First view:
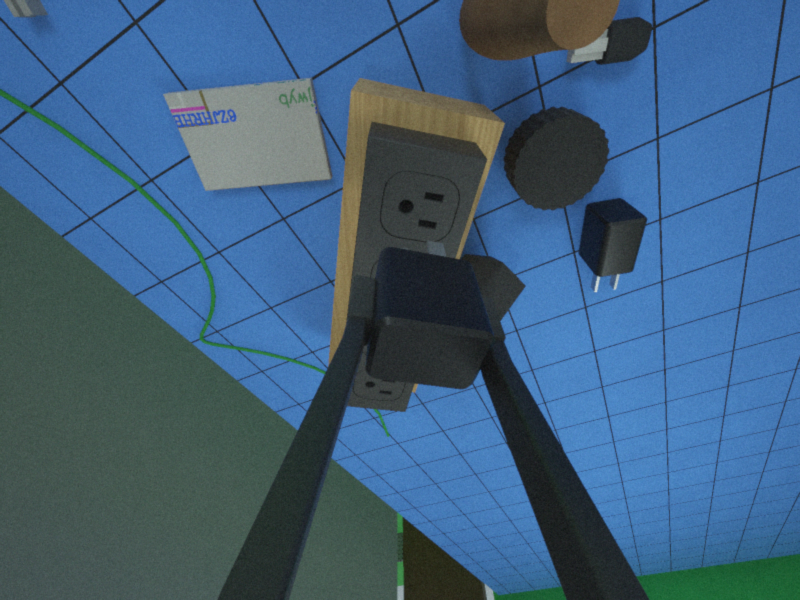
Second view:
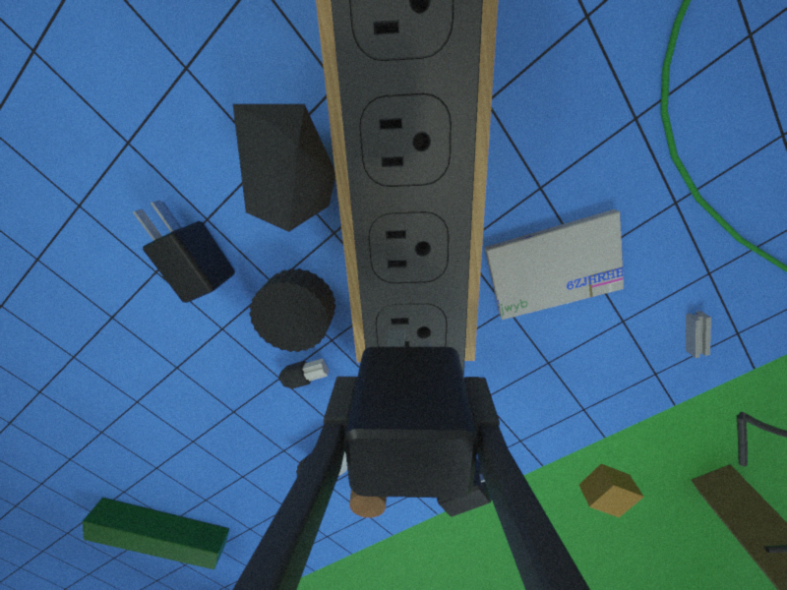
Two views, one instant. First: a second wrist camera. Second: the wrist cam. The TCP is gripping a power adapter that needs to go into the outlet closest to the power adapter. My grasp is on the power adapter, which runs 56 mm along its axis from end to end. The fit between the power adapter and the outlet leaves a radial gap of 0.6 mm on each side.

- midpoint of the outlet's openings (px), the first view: (419, 209)
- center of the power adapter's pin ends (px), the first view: (418, 254)
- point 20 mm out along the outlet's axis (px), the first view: (421, 229)
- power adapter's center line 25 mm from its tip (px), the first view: (421, 291)
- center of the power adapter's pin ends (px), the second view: (410, 345)
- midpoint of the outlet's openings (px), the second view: (411, 332)
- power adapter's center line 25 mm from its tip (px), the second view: (410, 386)
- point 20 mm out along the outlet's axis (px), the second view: (411, 357)
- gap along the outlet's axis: 24 mm
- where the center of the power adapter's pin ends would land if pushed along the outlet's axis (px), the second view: (410, 316)
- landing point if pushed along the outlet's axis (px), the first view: (415, 227)

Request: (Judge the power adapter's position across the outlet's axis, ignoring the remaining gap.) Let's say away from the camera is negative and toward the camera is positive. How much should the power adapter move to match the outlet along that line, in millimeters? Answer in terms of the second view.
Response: -9 mm

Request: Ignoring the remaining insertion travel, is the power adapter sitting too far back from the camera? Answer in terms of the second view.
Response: No.

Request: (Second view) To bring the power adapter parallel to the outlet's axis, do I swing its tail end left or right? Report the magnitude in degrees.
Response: 0°
